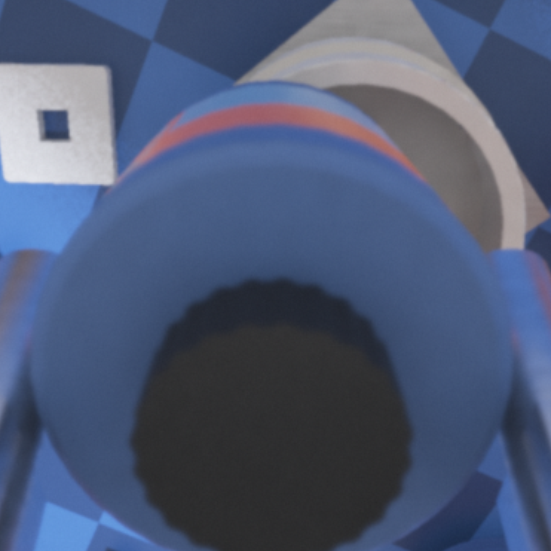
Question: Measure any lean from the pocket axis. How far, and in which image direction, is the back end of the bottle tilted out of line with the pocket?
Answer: 4° to the right

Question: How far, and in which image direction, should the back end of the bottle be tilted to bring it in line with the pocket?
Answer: 4° to the left

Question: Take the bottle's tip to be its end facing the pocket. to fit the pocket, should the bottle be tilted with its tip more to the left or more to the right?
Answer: right

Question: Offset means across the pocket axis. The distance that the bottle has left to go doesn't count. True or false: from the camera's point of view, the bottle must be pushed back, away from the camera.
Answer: True

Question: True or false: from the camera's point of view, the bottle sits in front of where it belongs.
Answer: True

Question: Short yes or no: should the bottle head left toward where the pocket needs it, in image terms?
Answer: No

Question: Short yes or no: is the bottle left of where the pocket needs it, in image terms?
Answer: Yes
